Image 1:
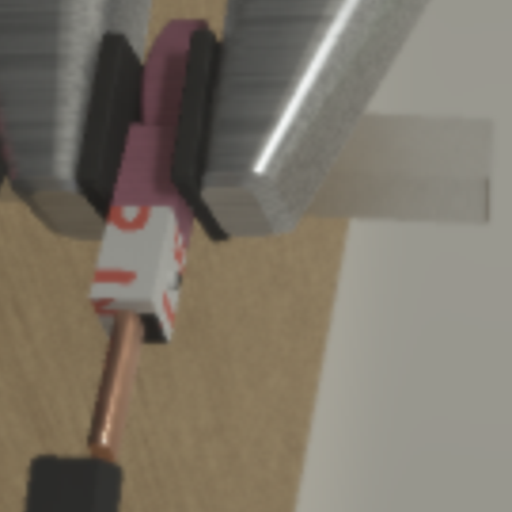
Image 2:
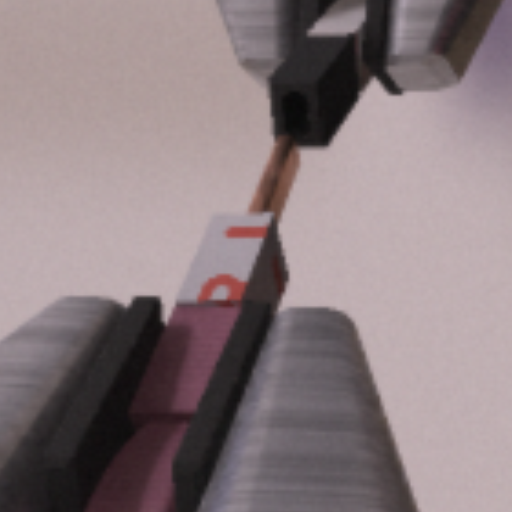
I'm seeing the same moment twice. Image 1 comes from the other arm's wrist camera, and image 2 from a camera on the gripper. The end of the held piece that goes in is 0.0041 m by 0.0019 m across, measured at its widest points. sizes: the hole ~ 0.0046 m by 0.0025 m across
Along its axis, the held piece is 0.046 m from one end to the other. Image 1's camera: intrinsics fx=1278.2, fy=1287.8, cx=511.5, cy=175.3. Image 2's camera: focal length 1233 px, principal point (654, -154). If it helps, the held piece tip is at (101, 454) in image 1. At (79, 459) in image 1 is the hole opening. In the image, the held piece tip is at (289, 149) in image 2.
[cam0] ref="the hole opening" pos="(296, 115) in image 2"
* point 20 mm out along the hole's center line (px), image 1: (107, 214)
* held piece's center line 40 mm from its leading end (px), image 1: (183, 76)
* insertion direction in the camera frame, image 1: [-0.02, 0.95, -0.30]
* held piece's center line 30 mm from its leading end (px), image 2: (182, 424)
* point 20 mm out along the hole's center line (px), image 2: (223, 211)
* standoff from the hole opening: 0.8 mm
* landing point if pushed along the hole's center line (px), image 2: (291, 146)
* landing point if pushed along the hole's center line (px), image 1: (100, 463)

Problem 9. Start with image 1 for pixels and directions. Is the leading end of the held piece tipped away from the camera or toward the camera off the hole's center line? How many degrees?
toward, 17°

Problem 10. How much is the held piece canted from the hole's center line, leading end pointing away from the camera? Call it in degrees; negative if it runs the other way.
-17

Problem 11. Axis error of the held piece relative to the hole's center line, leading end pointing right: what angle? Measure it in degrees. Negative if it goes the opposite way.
-6

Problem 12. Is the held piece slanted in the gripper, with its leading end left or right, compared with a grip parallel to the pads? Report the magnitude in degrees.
0°

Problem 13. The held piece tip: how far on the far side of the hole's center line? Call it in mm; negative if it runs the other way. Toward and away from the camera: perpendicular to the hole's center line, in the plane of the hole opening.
2.9

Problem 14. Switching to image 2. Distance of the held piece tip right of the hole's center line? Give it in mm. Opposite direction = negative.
-0.7
